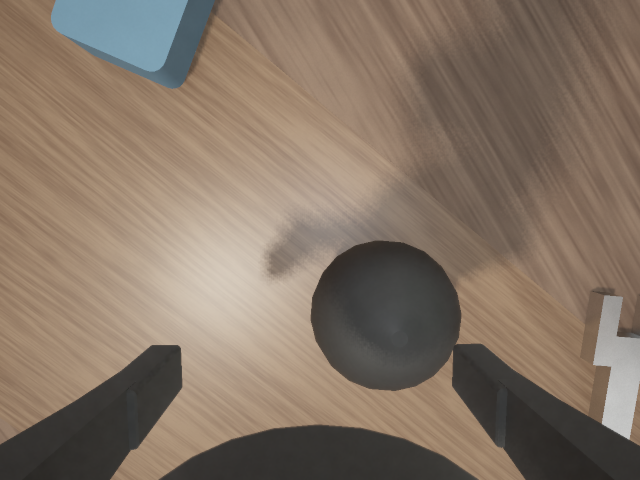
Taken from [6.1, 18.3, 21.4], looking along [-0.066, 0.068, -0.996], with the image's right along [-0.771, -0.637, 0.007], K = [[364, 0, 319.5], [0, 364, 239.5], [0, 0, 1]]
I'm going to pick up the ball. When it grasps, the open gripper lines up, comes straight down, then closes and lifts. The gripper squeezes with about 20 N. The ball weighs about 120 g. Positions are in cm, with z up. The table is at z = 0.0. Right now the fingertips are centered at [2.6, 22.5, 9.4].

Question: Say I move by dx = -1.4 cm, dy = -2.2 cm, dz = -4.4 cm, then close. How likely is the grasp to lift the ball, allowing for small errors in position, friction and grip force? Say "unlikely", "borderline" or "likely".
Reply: borderline

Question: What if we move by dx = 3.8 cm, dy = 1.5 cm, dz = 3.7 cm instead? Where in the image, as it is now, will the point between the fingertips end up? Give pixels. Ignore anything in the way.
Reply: [154, 381]

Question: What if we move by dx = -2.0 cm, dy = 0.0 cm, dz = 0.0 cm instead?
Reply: [361, 401]

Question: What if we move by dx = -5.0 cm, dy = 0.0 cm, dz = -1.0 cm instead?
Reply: [419, 435]

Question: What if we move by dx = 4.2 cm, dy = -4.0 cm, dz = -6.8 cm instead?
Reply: [304, 201]

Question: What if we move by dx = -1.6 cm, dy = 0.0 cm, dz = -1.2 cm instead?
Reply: [349, 378]

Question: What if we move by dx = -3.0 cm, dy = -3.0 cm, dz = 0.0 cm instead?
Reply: [439, 354]

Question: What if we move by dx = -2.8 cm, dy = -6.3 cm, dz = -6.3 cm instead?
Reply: [438, 254]
